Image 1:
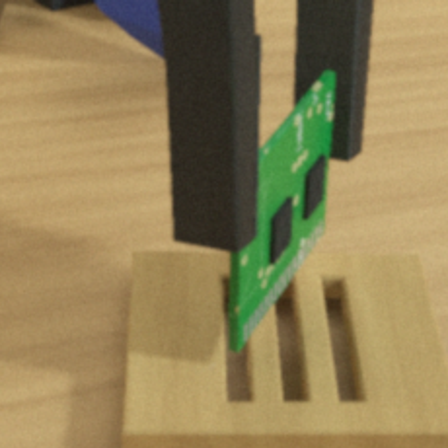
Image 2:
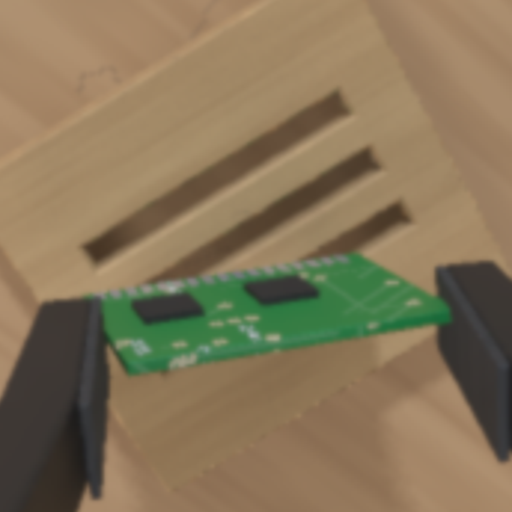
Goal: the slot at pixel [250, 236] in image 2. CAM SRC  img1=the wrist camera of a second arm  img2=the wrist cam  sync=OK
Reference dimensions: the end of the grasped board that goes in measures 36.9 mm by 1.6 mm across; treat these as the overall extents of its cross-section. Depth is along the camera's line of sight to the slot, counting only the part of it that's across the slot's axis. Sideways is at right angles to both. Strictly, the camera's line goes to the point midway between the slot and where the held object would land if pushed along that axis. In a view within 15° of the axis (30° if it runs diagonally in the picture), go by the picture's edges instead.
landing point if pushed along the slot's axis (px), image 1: [278, 315]
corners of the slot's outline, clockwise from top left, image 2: [117, 301], [370, 147], [383, 171], [132, 323]
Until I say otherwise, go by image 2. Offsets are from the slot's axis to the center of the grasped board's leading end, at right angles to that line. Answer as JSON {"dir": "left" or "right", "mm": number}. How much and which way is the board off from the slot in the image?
{"dir": "left", "mm": 5.9}
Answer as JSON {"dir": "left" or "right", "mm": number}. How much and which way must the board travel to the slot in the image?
{"dir": "right", "mm": 5.9}
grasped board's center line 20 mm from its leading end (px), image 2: [267, 316]
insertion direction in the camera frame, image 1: [-0.06, 0.79, 0.60]
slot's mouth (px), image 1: [288, 333]
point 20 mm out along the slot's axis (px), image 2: [278, 278]
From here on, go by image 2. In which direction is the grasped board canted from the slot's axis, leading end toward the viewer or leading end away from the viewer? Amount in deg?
0°
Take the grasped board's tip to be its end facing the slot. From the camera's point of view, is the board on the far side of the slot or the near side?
The far side
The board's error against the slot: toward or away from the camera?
Away
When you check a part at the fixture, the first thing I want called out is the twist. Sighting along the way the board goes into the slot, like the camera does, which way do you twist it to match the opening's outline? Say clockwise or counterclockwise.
counterclockwise
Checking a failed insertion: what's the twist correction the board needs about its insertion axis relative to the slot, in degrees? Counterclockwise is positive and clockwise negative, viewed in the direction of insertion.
26°
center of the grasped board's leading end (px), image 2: [223, 278]
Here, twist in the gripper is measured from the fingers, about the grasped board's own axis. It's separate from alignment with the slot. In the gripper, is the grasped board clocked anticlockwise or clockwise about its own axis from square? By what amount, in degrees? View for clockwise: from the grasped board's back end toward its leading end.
1° anticlockwise
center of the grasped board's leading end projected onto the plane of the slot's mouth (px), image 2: [217, 268]
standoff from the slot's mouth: 5.0 mm
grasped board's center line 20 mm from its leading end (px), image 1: [283, 186]
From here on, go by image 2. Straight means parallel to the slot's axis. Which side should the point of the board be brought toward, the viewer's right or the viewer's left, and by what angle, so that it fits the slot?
The viewer's right, 7°
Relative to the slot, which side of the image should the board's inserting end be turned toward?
Right
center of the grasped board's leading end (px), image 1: [279, 289]
